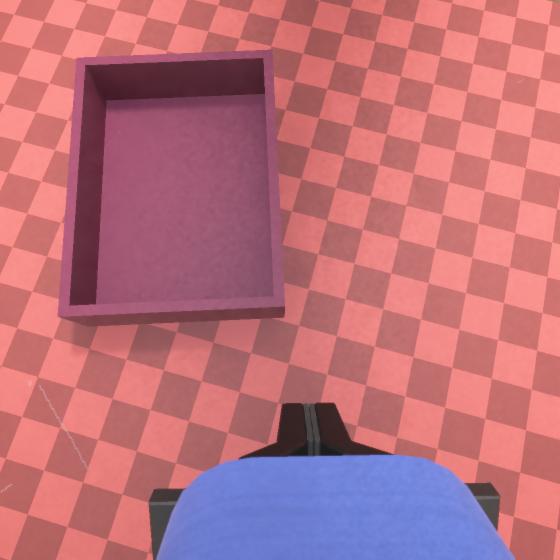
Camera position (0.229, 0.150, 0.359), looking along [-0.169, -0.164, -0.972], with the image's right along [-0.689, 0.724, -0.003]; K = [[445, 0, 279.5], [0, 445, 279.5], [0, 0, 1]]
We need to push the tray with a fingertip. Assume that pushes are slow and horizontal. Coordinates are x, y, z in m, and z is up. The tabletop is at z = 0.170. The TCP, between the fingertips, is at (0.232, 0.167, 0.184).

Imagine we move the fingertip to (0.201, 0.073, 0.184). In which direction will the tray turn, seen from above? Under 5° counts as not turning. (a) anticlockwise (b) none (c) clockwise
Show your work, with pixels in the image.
The push goes from (308, 425) to (193, 208).
In the image, it goes mostly up.
The center of mass is at (182, 192). Projected to the push's height, it's at (180, 186).
The push's line passes through the center of mass.
Pushing up, through the center of mass, slides it with almost no turn.
Answer: b

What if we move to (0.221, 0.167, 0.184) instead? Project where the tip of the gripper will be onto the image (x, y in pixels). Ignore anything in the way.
(329, 404)

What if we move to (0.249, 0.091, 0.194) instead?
(128, 315)

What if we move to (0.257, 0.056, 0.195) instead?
(50, 267)

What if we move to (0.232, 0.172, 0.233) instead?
(331, 455)
